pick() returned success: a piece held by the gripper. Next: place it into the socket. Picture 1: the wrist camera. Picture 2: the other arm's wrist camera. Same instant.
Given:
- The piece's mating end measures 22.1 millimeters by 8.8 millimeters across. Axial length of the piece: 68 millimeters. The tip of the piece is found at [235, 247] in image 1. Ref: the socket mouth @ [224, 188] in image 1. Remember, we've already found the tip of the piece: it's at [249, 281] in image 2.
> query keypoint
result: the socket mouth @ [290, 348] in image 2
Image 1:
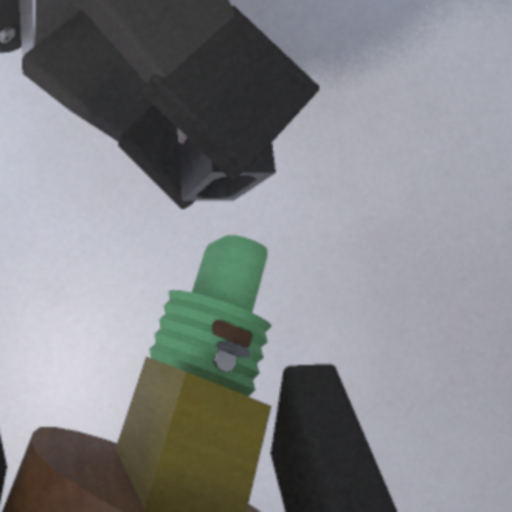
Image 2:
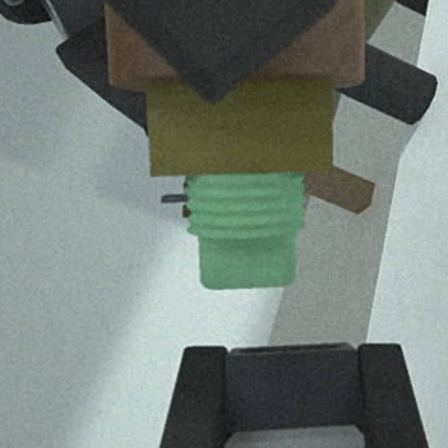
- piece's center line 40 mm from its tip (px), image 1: [173, 460]
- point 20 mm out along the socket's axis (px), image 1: [232, 277]
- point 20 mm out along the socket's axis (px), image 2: [287, 257]
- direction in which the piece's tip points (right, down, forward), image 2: [0.02, 1.00, 0.09]
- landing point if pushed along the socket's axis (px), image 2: [249, 351]
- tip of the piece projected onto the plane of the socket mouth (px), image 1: [229, 178]
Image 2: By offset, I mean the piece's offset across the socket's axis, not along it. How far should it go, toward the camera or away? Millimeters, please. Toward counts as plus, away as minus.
-1.6 mm
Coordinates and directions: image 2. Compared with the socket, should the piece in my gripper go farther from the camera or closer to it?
It should go farther from the camera.
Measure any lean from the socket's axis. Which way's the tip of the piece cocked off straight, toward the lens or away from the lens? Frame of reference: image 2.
Away
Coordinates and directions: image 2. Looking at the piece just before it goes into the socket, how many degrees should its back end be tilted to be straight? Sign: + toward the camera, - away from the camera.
-22°
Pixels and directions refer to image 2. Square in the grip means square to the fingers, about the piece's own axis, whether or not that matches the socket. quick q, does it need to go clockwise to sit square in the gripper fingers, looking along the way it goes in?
no
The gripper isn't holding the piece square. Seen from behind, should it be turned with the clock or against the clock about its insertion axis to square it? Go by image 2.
It should be turned against the clock.
